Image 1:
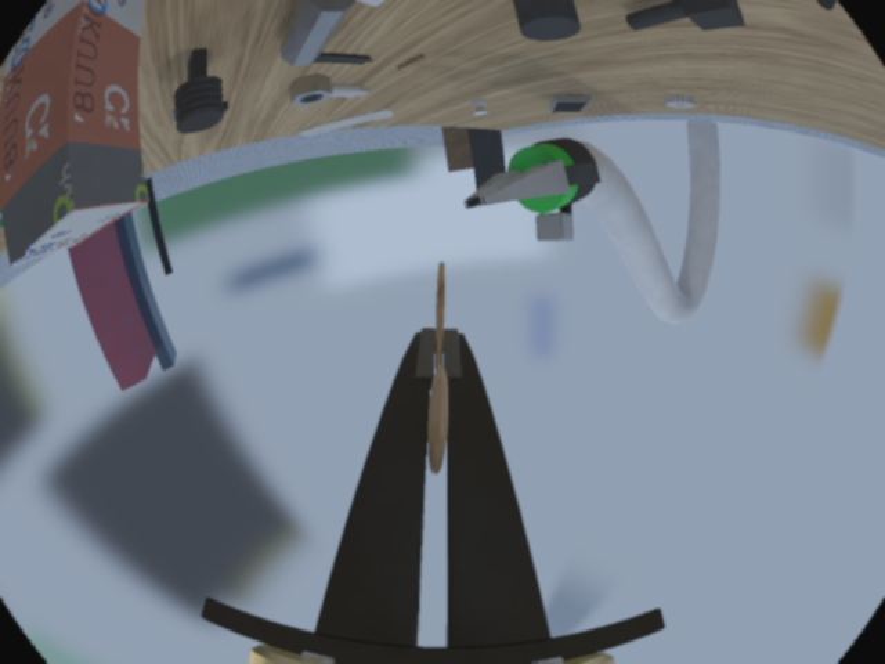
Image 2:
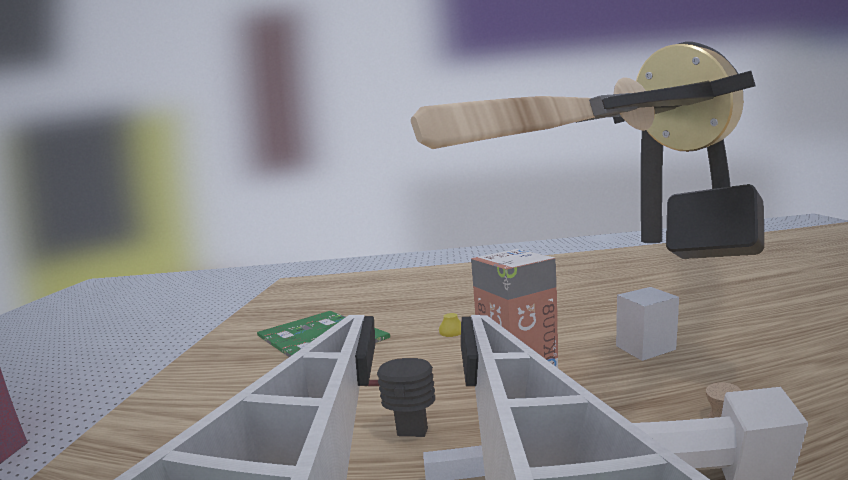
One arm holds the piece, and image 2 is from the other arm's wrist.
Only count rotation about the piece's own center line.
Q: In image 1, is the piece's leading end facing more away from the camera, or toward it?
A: away
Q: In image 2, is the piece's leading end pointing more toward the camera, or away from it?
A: toward
